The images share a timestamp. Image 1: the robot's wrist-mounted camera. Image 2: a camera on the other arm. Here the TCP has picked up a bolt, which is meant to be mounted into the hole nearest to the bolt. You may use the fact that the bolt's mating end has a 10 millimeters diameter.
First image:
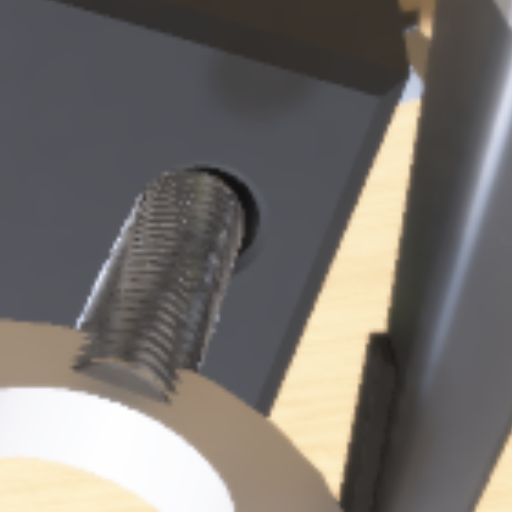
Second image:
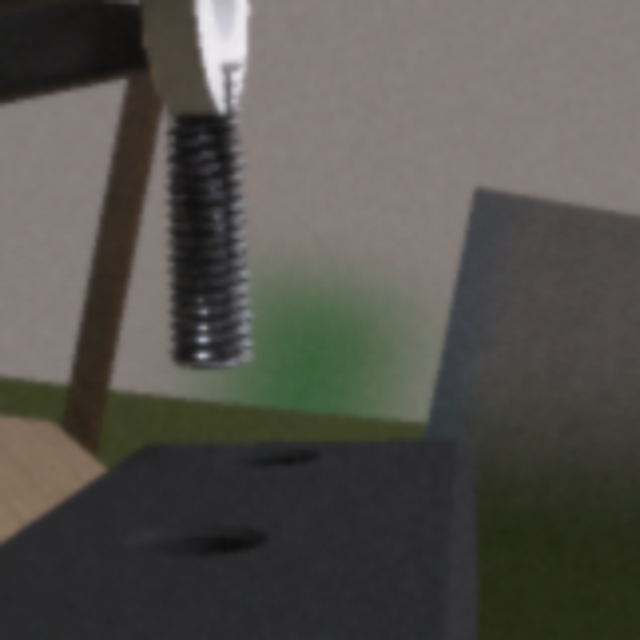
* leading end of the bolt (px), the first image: x=189, y=218
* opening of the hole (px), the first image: x=201, y=222
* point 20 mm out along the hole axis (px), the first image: x=189, y=324
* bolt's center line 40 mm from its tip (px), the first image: x=92, y=462
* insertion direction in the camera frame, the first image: [0.16, -0.50, 0.85]
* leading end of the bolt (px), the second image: x=212, y=361
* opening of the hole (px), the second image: x=266, y=457
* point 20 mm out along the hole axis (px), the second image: x=260, y=289
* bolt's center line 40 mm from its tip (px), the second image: x=199, y=17
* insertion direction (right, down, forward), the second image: [0.03, 1.00, -0.06]
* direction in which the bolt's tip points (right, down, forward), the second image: [0.03, 1.00, 0.05]
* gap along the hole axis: 11.8 mm
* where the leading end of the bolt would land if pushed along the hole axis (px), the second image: x=215, y=460
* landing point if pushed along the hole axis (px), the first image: x=196, y=164
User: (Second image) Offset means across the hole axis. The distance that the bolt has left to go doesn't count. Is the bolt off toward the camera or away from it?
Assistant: toward
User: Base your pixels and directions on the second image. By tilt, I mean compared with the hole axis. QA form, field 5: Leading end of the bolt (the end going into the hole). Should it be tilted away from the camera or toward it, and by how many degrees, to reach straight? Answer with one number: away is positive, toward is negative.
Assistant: -6°
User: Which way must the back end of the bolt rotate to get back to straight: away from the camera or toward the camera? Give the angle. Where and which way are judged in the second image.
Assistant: Away from the camera, 6°
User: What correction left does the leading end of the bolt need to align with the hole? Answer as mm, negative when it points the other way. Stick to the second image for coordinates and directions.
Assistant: -6.0
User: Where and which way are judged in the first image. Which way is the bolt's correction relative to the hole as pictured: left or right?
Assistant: Right
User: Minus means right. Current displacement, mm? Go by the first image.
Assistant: 1.2 mm
